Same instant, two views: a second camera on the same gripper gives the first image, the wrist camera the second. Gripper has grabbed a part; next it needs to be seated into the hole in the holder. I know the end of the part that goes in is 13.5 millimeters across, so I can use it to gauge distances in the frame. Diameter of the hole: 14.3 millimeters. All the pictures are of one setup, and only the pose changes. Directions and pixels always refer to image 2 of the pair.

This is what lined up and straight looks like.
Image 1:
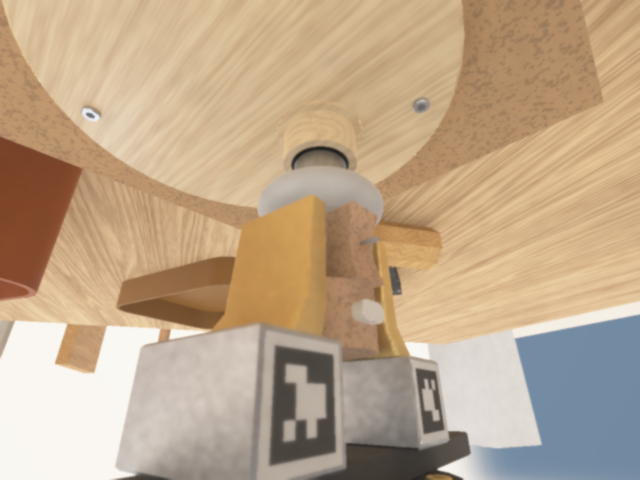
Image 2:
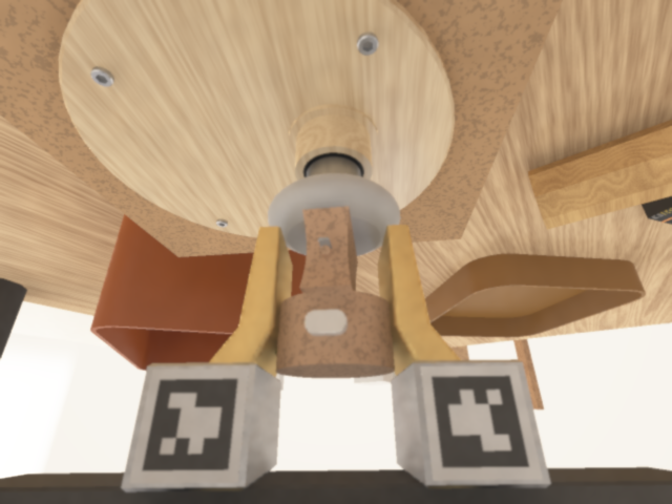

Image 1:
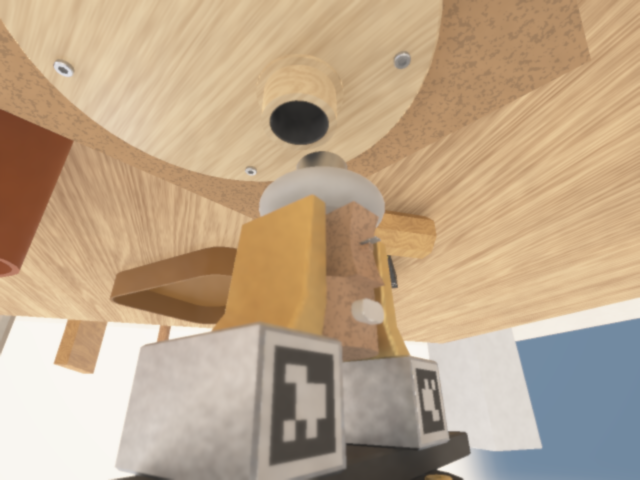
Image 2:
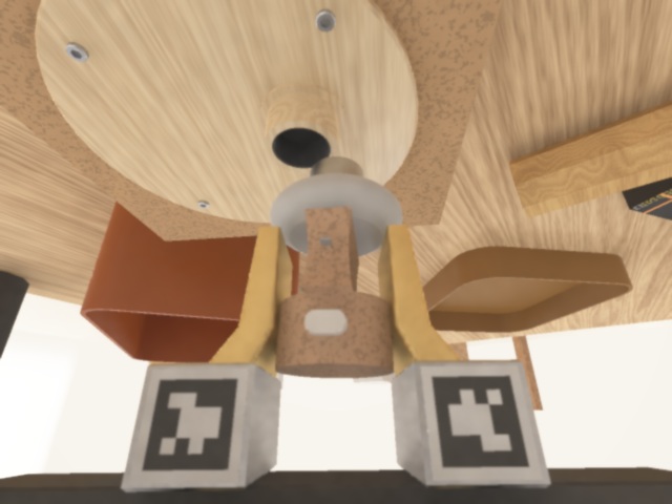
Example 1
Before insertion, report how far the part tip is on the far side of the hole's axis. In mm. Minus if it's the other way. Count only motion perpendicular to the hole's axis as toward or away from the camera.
-0.9
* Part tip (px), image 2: [336, 173]
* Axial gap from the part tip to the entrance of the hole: 8.1 mm
